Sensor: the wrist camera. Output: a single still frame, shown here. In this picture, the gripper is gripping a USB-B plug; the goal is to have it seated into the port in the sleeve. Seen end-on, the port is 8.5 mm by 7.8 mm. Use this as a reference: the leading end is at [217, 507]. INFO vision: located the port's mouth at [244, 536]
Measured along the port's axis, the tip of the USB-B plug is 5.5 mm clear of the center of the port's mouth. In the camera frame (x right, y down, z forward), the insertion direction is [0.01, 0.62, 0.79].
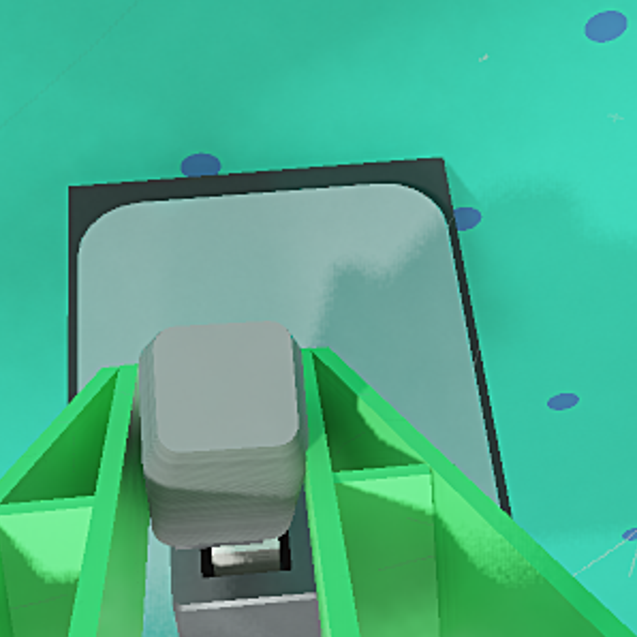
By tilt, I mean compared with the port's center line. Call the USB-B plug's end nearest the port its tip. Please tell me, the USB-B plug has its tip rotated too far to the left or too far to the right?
Too far to the left.
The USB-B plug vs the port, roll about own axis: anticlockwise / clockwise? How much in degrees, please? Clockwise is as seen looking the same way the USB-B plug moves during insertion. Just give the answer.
0 degrees
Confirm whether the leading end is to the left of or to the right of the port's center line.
Left
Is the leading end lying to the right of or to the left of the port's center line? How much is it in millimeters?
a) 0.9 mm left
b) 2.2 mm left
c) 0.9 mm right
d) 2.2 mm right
b
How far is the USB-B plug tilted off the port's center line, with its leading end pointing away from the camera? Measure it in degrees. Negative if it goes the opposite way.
17
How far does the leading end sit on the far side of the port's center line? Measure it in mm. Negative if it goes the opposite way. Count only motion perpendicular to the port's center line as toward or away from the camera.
0.5
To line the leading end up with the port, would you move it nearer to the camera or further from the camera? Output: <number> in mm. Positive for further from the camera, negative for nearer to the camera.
-0.5
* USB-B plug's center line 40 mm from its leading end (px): [224, 391]
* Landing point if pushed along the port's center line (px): [220, 535]
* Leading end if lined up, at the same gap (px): [241, 509]
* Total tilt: 18 degrees
